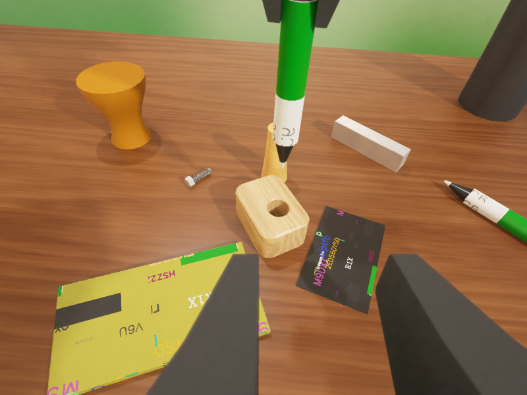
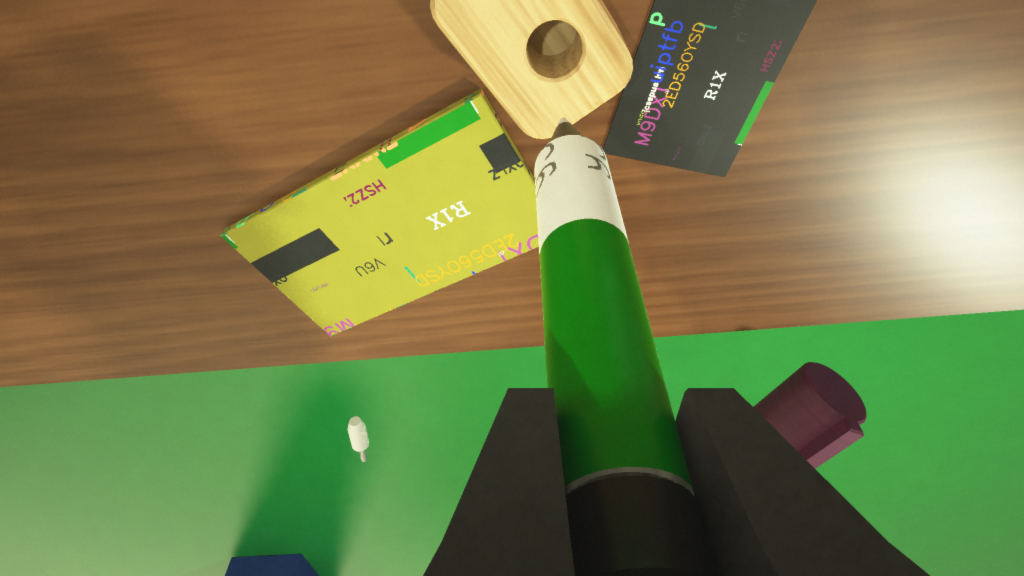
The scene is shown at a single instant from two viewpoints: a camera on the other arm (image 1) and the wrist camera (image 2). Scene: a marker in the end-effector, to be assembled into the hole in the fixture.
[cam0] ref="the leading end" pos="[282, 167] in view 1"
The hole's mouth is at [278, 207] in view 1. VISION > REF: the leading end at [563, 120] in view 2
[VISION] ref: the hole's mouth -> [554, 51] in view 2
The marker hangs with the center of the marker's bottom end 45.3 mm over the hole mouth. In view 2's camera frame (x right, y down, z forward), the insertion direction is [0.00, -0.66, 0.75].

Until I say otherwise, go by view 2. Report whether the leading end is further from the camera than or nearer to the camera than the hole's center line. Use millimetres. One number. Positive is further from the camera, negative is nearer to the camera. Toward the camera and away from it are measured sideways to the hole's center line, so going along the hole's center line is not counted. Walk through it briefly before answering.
View 2: leading end at [563, 120], hole at [554, 51]
View 1: leading end at [282, 167], hole at [278, 207]
Let g be the gap along the axis, d the offset away from view 2's camera, and s the offset to the right in view 2
s ≈ -0.7 mm
In view 2 it looks 16.4 mm out along the axis: 0.32 g + 0.95 d + 0.01 s = 16.4
In view 1 it looks 27.6 mm out along the axis: 0.64 g - 0.76 d + 0.11 s = 27.6
Solving: g = 45.5 mm, d = 1.9 mm
Answer: 1.9
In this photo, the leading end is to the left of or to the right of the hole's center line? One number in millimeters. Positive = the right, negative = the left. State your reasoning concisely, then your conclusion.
Leading end at [563, 120], hole at [554, 51]
Gap along the axis ≈ 45.3 mm
Pushed straight in, it lands at [553, 57]
Its miss has a component of 2.2 px to the left
Scale that way ≈ 3.23 px/mm
Offset = 2.2 / 3.23 = 0.7 mm
Answer: -0.7
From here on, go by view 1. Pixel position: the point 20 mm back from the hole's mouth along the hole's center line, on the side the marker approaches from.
[280, 190]
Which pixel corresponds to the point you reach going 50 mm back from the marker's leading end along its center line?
[289, 102]
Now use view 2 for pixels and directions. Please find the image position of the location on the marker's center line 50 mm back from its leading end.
[581, 236]
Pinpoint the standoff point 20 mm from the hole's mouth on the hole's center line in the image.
[558, 75]
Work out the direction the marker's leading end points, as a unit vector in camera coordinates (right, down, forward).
[0.00, -0.66, 0.75]
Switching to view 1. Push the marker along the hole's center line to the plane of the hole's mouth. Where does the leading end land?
[277, 209]
